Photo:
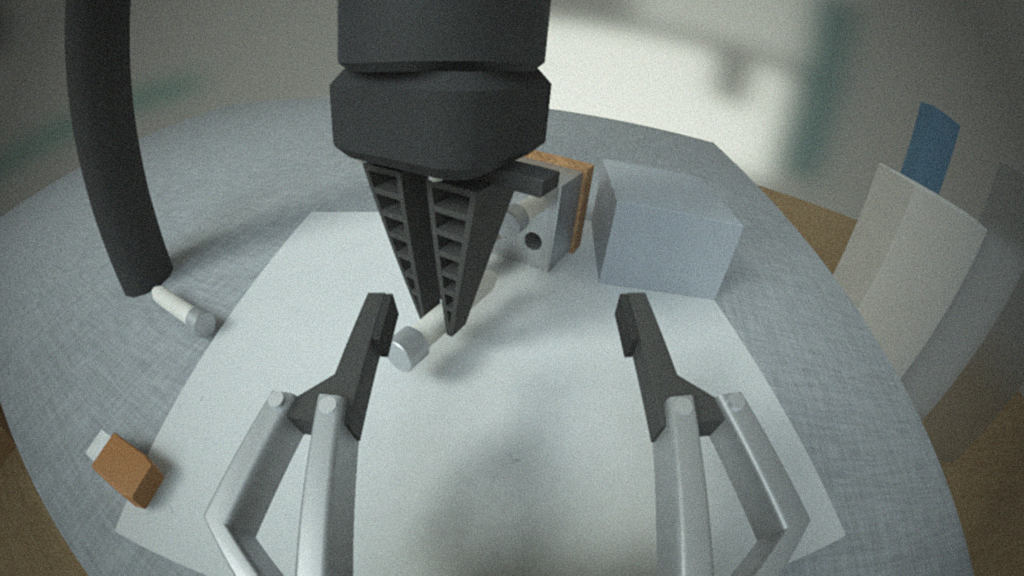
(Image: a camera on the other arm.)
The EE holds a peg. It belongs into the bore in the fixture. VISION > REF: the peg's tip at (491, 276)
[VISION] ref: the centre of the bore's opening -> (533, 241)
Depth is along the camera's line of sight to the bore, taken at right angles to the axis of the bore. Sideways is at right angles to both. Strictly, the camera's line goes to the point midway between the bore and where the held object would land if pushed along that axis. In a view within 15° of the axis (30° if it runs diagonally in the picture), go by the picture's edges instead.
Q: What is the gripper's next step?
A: It's lined up and straight, so push it straight in.
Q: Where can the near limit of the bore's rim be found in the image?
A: (539, 235)
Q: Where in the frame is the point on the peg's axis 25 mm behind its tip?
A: (465, 298)
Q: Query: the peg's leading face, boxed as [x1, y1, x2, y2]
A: [485, 270, 497, 282]
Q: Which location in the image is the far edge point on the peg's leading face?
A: (487, 279)
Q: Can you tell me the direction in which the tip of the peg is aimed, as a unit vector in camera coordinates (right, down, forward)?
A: [0.48, -0.46, 0.74]
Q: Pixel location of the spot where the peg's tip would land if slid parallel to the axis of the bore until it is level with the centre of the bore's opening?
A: (533, 241)
